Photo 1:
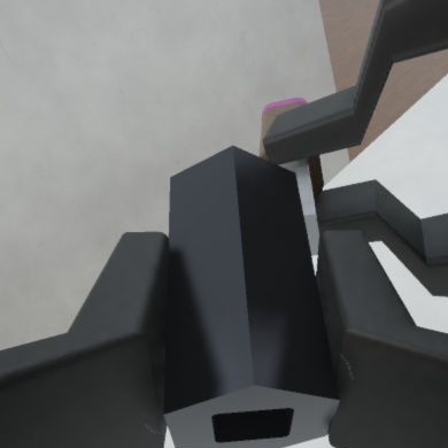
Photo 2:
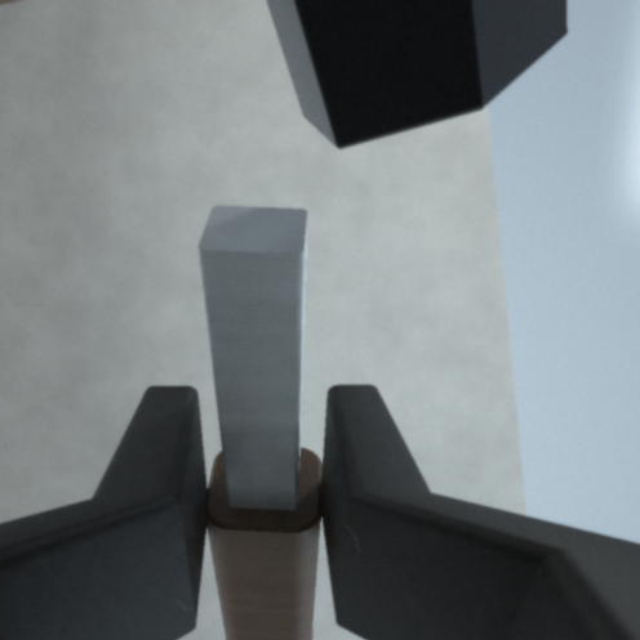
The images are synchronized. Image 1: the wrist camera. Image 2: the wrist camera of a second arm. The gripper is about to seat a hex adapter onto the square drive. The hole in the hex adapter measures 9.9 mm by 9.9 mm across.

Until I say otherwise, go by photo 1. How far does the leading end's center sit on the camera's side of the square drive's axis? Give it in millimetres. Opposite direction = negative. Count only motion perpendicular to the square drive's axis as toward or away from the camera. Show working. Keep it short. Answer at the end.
Photo 1: leading end at [234, 200], square drive at [296, 238]
Photo 2: leading end at [422, 82], square drive at [255, 228]
Let g be the gap along the axis, d the offset away from photo 1's camera, and s the offset to the right in photo 1
s ≈ -11.9 mm
In photo 1 it looks -7.4 mm out along the axis: 0.47 g + 0.88 d + 0.11 s = -7.4
In photo 2 it looks 12.0 mm out along the axis: 0.91 g + 0.14 d - 0.38 s = 12.0
Solving: g = 10.1 mm, d = -12.3 mm
Answer: 12.3

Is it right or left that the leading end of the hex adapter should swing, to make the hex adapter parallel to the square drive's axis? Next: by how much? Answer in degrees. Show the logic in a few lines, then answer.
Leading end at [234, 200]
30 mm back along its center line: [246, 351]
If it were straight, that would be at [216, 298]
The difference has a component of 28.0 px right
At about 7.65 px/mm, that's 28.0 / 7.65 = 3.7 mm
Its back end leans asin(3.7 / 30) = 7° that way, so its leading end points left
Answer: Right, 7°

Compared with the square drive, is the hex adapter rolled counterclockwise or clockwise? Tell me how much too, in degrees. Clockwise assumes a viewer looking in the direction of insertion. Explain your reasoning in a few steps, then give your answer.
Across its leading end, its midline runs from [174, 202] to [292, 197]
Matched to the square drive, that would run from [177, 212] to [292, 187]
So it's rolled about 13° clockwise
Answer: Clockwise, 13°

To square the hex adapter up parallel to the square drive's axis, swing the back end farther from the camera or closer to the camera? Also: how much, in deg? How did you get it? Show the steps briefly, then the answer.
Leading end at [234, 200]
30 mm back along its center line: [246, 351]
If it were straight, that would be at [216, 298]
The difference has a component of 61.9 px farther from the camera
At about 6.04 px/mm, that's 61.9 / 6.04 = 10.2 mm
Its back end leans asin(10.2 / 30) = 20° that way, so its leading end points closer to the camera
Answer: Closer, 20°

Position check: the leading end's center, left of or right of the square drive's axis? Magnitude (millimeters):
Left, 11.9 mm
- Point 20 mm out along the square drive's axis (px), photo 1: [299, 293]
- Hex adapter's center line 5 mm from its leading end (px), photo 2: [411, 17]
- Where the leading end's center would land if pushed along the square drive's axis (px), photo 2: [405, 197]
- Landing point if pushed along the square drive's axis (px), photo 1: [238, 178]

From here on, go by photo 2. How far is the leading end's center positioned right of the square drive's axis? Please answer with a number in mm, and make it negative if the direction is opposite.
14.6

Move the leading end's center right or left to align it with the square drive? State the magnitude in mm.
Left, 14.6 mm
